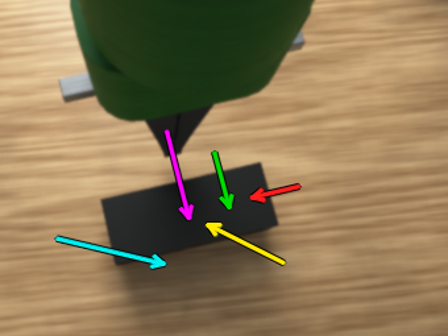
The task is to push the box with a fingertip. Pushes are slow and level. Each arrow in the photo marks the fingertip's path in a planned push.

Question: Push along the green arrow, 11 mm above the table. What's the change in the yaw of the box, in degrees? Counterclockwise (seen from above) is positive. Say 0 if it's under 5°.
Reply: -23
